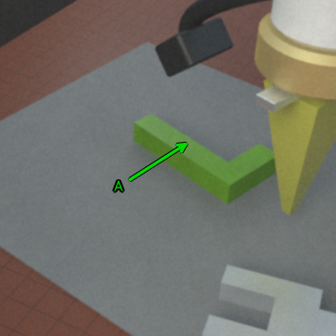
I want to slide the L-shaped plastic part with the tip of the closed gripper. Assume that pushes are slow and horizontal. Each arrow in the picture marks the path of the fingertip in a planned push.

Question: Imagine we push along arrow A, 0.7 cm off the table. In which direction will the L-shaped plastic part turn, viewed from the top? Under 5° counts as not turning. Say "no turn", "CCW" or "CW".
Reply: CW
